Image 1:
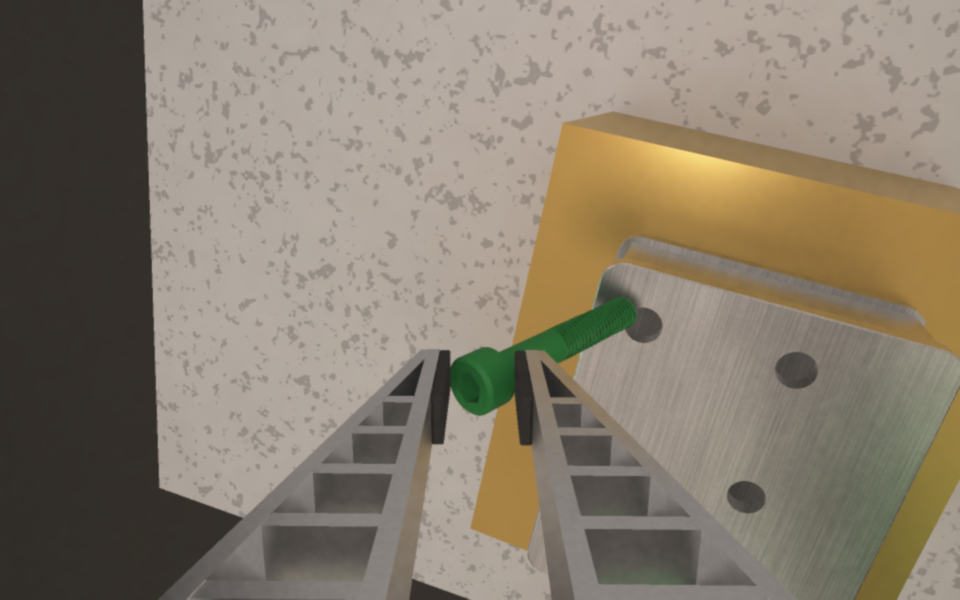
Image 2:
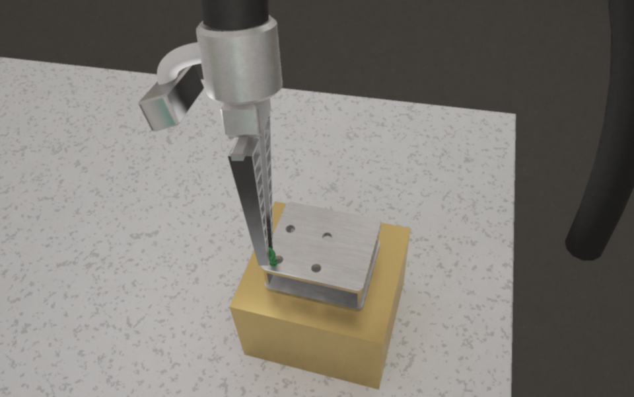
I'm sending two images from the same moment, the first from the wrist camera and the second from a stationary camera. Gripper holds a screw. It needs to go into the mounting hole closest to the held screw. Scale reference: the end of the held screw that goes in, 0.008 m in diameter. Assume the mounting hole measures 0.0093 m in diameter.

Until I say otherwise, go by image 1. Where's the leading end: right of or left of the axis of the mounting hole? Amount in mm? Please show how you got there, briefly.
Leading end at (623, 312), mounting hole at (643, 325)
Gap along the axis ≈ 1.8 mm
Pushed straight in, it lands at (624, 309)
Its miss has a component of 22.9 px left
Scale that way ≈ 4.1 px/mm
Offset = 22.9 / 4.1 = 5.6 mm
=> left, 5.6 mm

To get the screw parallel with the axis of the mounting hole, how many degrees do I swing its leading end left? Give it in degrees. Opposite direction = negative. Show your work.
Leading end at (623, 312)
50 mm back along its center line: (481, 381)
If it were straight, that would be at (588, 393)
The difference has a component of 108.1 px left
At about 5.24 px/mm, that's 108.1 / 5.24 = 20.6 mm
Its back end leans asin(20.6 / 50) = 24° that way, so its leading end points right
=> +24

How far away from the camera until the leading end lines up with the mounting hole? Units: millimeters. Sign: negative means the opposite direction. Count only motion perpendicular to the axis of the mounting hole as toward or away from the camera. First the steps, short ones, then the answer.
Image 1: leading end at (623, 312), mounting hole at (643, 325)
Image 2: leading end at (273, 262), mounting hole at (278, 259)
Let g be the gap along the axis, d the offset away from image 1's camera, and s the offset to the right in image 1
s ≈ -5.6 mm
In image 1 it looks -1.7 mm out along the axis: 0.33 g + 0.94 d + 0.05 s = -1.7
In image 2 it looks -2.0 mm out along the axis: 0.57 g - 0.42 d + 0.71 s = -2.0
Solving: g = 1.9 mm, d = -2.2 mm
=> +2.2

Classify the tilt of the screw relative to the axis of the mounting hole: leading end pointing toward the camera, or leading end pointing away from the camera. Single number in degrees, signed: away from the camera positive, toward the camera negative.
-11
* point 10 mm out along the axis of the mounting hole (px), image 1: (638, 338)
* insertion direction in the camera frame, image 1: [0.32, -0.28, 0.91]
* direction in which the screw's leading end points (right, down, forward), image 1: [0.71, -0.27, 0.66]
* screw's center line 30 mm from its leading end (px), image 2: (270, 258)
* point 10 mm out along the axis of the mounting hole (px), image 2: (277, 253)
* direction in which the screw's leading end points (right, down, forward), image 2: [0.02, 0.23, 0.97]
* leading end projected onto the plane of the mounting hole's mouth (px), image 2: (273, 263)

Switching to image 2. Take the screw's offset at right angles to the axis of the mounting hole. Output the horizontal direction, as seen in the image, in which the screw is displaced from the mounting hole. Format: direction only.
left

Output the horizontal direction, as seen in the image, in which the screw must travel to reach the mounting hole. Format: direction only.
right

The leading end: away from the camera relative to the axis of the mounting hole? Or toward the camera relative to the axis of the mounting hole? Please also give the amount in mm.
toward, 3.7 mm
